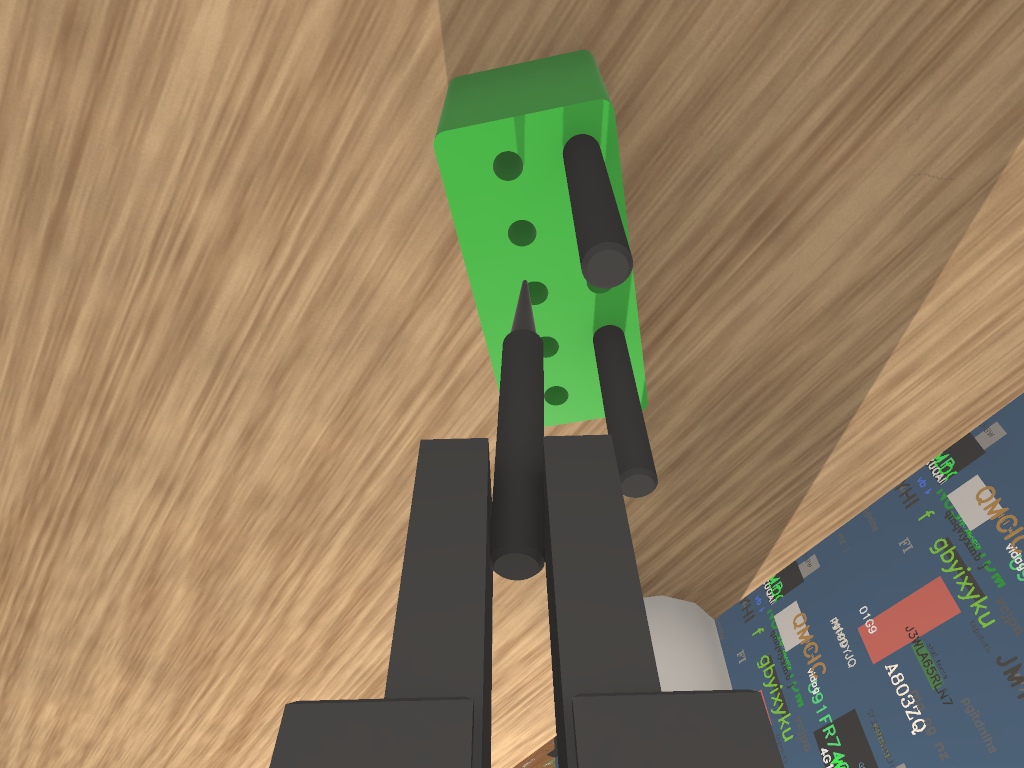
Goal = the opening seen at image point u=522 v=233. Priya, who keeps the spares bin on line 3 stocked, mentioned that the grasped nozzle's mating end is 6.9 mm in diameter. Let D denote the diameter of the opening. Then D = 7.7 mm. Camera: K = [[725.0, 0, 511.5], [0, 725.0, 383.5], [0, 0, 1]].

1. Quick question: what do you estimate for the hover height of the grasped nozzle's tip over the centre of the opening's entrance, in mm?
13 mm
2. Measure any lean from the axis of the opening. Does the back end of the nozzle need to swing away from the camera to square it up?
No
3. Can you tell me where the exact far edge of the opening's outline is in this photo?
[522, 246]
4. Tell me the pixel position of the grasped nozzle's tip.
[525, 282]
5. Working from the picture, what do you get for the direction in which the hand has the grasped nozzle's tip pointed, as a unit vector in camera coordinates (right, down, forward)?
[0.03, -0.64, 0.77]
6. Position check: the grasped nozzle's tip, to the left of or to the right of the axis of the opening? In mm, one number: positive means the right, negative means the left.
0
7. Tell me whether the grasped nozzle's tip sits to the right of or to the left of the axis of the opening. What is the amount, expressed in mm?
0 mm
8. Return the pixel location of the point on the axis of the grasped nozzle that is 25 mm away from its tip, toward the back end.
[523, 340]
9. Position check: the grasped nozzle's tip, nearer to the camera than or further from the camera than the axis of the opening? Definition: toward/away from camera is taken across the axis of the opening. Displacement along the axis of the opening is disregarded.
Further
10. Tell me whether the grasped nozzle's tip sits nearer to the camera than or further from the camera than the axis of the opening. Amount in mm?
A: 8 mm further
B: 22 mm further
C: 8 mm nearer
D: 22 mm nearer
A
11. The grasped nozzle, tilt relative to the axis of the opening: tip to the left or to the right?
Right
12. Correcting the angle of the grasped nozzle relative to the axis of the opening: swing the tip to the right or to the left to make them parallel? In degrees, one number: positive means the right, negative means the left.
-2
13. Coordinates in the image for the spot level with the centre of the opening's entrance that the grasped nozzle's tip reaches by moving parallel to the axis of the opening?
[524, 258]
